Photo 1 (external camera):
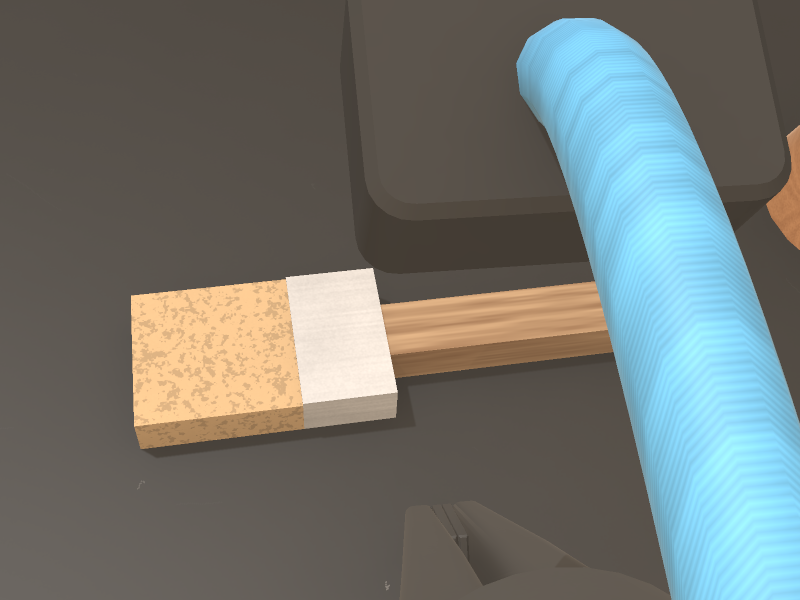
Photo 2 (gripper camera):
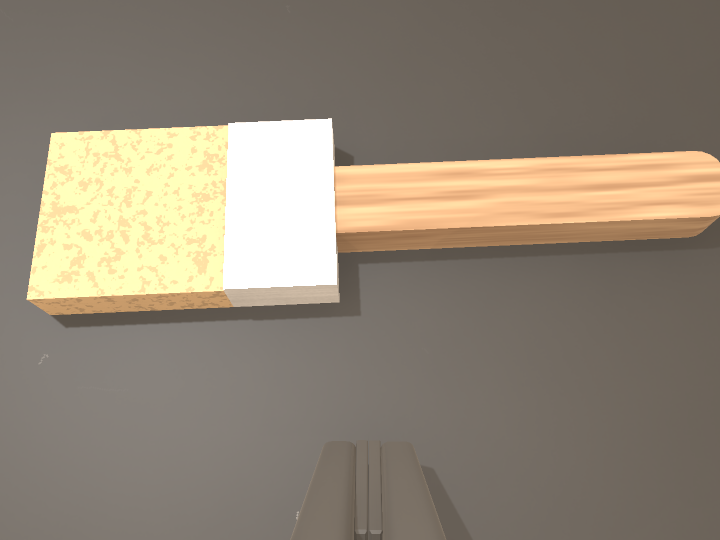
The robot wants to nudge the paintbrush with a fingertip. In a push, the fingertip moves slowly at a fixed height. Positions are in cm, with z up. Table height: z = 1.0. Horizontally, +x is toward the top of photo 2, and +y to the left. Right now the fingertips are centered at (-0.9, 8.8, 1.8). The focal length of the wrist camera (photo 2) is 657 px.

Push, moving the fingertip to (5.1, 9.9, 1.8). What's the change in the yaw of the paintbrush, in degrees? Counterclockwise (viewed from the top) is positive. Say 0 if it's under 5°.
0
